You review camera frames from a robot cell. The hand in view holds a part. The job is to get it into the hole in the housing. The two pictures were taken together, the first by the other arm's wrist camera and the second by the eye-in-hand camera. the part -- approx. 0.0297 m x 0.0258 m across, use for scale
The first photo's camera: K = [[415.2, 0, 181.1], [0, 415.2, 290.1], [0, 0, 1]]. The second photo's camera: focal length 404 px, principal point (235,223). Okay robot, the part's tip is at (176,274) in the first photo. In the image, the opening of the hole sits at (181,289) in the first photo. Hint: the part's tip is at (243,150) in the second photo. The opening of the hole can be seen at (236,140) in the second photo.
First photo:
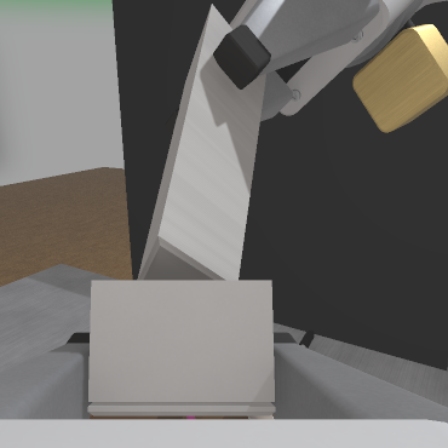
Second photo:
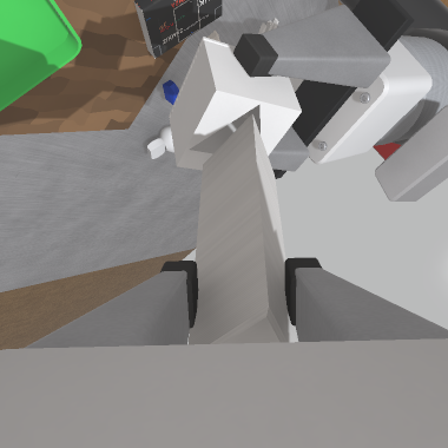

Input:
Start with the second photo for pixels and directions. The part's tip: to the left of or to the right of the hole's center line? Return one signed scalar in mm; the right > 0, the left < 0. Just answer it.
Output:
+1.5
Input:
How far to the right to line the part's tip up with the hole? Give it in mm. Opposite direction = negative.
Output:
-1.5
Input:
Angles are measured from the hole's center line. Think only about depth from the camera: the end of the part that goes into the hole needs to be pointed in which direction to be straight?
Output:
Toward the camera
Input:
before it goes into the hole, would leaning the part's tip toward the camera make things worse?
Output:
no
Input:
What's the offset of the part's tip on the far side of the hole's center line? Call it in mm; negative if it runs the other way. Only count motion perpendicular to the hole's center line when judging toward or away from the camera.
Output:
+2.7
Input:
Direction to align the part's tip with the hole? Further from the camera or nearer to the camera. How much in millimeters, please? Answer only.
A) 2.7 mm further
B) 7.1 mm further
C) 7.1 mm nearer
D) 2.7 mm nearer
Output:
D
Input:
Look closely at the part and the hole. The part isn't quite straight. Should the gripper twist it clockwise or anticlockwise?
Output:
clockwise
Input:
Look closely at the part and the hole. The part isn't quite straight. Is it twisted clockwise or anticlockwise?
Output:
anticlockwise
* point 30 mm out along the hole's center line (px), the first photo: (181,182)
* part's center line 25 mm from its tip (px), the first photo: (192,197)
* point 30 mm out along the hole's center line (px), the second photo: (253,203)
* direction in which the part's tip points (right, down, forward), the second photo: [-0.01, -0.69, 0.72]
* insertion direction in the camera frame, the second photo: [-0.19, -0.85, 0.49]
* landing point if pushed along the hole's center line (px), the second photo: (241,143)
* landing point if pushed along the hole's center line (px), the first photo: (176,288)
